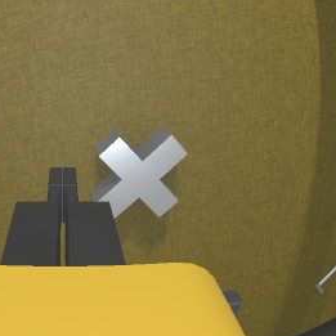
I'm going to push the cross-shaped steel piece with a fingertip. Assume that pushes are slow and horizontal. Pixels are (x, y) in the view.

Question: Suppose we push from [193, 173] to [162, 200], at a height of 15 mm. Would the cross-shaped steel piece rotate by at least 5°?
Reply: Yes
